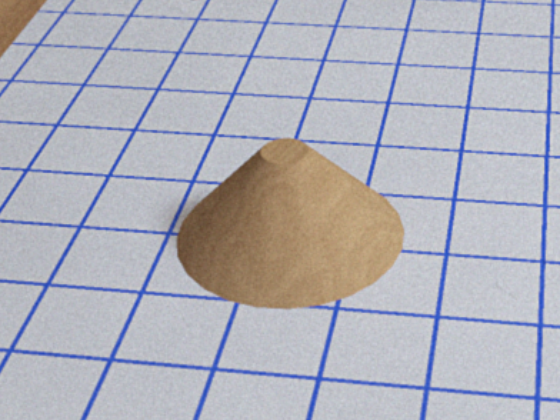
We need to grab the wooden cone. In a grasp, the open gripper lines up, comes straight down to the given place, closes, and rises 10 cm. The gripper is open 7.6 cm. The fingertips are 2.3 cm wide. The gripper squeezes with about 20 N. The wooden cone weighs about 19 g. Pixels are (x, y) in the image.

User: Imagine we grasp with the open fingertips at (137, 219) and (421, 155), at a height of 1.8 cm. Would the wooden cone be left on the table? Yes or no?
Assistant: Yes
